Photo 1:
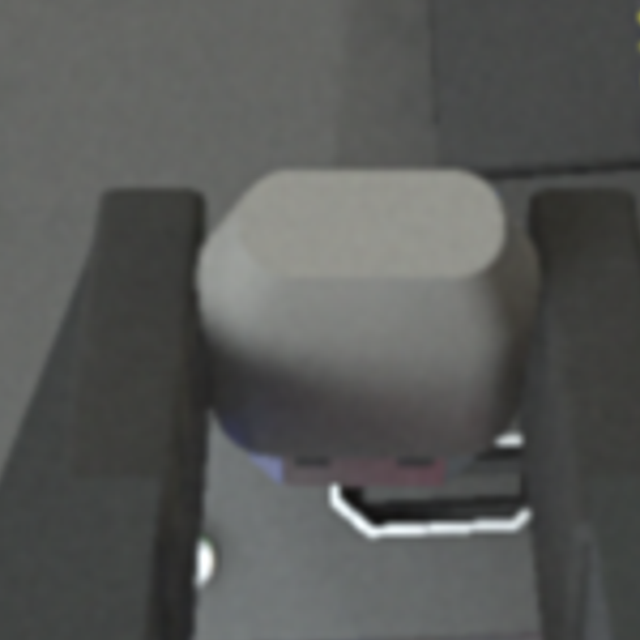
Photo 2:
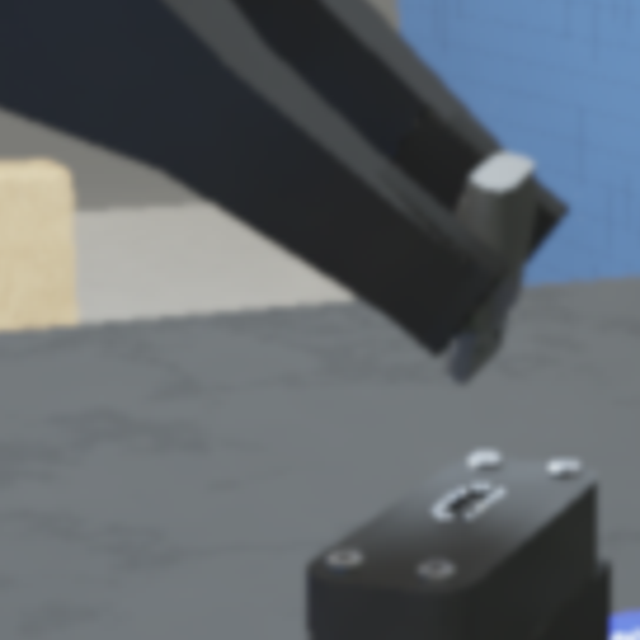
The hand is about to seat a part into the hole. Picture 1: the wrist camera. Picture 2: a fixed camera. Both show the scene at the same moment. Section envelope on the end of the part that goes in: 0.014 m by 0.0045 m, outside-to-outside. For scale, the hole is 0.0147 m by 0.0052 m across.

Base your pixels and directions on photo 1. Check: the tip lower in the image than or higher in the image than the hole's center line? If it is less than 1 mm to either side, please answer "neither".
neither
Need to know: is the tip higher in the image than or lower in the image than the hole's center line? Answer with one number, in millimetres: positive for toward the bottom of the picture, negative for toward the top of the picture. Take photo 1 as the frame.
0.0
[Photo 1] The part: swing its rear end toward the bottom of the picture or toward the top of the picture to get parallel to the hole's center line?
down
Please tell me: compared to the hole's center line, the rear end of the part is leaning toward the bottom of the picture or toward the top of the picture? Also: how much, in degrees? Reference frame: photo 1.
up, 14°
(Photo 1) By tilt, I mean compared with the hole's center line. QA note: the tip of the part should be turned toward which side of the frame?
Right
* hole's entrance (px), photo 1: (440, 486)
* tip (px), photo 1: (362, 451)
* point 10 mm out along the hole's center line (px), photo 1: (418, 470)
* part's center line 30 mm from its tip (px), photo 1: (371, 232)
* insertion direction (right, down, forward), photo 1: [0.17, 0.40, 0.90]
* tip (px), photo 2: (470, 362)
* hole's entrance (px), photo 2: (466, 502)
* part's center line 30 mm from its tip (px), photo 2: (501, 178)
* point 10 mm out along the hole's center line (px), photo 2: (465, 437)
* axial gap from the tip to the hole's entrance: 20.9 mm
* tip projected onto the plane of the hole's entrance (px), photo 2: (470, 498)
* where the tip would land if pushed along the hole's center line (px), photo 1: (415, 487)
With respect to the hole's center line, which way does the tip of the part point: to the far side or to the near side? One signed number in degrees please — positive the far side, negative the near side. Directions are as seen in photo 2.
+16
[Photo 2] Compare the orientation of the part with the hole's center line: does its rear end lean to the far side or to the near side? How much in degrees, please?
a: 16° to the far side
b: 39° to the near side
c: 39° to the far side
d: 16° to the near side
d
